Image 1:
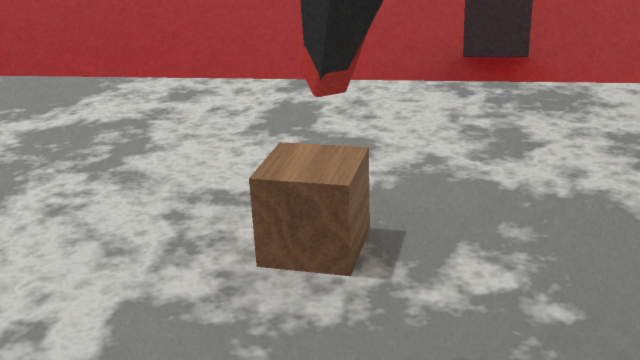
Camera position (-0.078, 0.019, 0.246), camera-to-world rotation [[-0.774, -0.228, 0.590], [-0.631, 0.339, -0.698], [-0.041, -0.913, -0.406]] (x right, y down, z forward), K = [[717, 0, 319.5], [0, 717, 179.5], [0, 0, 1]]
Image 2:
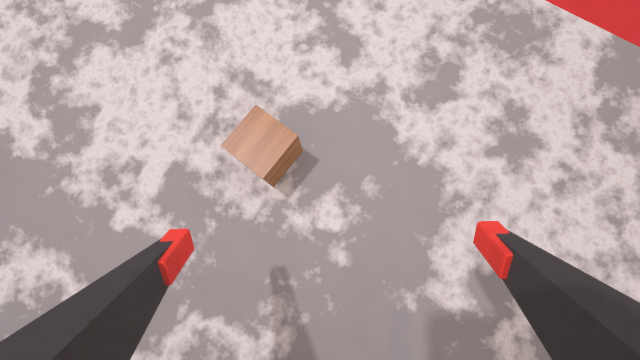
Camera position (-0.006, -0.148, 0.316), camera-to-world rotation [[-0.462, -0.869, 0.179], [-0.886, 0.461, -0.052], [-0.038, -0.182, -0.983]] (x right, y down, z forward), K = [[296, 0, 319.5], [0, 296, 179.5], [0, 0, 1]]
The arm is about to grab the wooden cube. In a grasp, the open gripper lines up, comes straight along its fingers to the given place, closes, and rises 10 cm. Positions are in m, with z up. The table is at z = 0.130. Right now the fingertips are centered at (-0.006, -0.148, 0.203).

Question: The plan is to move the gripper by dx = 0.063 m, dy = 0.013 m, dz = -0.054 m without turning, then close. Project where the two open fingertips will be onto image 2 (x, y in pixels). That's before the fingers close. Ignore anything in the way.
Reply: (173, 152) and (351, 146)

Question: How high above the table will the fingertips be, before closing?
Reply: 0.019 m

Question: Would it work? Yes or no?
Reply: Yes
